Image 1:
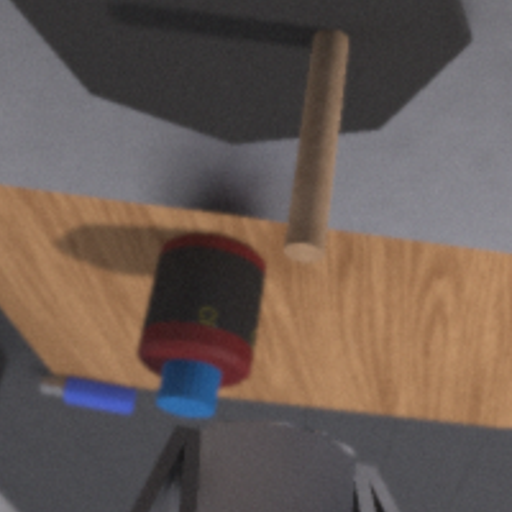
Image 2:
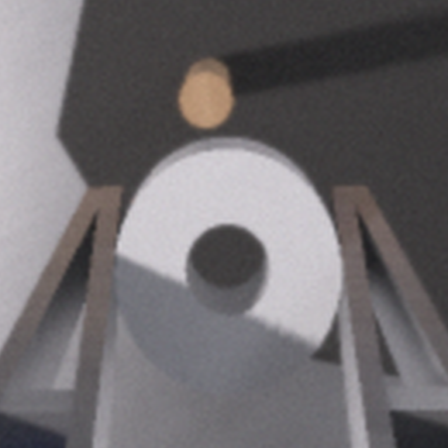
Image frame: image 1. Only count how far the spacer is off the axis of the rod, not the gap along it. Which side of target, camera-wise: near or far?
Near.
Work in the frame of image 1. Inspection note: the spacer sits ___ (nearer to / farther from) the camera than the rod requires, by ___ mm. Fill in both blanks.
Nearer to, 13.4 mm
